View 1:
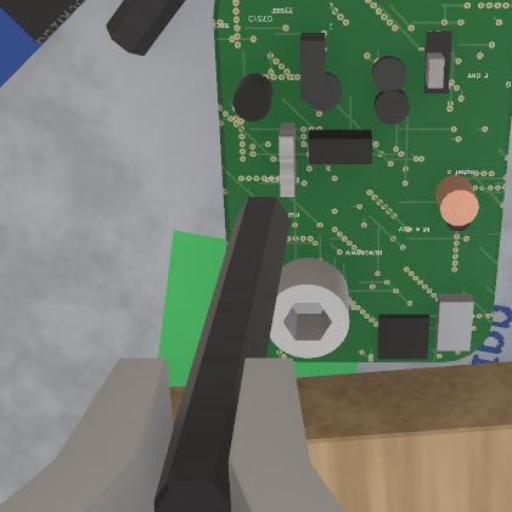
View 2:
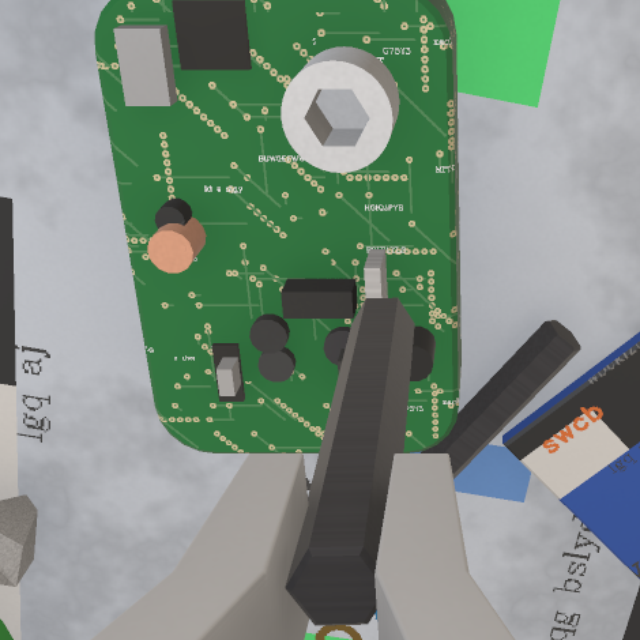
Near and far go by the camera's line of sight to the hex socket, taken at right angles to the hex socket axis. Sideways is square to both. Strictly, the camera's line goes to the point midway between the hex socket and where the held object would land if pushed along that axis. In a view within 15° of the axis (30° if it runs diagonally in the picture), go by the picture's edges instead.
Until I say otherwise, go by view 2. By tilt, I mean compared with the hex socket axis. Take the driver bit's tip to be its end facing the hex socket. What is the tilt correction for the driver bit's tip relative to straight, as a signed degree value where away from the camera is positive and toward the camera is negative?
-5°
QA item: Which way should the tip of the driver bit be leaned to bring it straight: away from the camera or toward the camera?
The tip should be leaned 5° toward the camera.
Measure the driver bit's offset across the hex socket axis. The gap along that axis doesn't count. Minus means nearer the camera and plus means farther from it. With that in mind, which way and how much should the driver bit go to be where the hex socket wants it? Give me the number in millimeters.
-20 mm
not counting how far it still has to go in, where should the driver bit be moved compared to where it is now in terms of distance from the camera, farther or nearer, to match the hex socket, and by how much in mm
nearer, 20 mm
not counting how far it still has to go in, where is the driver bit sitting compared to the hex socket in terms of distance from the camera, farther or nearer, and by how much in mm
farther, 20 mm
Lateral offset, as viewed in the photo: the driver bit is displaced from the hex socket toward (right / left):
Right
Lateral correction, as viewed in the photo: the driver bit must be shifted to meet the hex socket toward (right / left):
Left
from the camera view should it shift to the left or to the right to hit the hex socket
to the left
